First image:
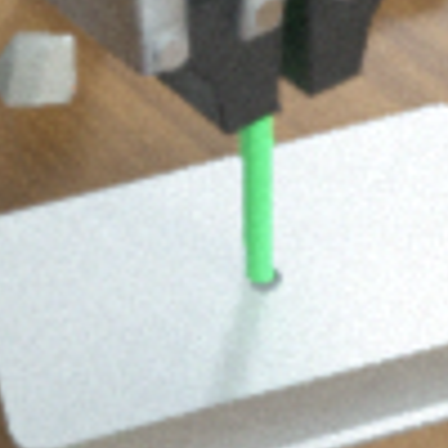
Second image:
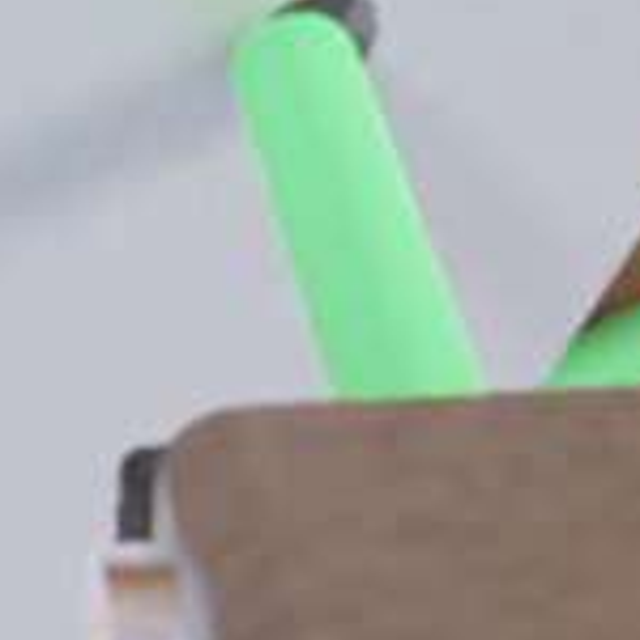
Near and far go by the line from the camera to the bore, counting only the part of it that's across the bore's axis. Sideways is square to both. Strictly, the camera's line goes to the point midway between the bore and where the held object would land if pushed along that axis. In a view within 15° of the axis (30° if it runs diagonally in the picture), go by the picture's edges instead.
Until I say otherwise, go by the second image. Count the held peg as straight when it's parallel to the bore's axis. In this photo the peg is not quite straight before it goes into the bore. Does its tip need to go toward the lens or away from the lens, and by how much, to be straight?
Toward the lens, 12°

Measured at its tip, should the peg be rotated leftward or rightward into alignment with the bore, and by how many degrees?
Leftward, 6°

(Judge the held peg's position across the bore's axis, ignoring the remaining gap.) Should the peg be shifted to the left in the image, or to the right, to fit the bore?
It should be shifted to the right.
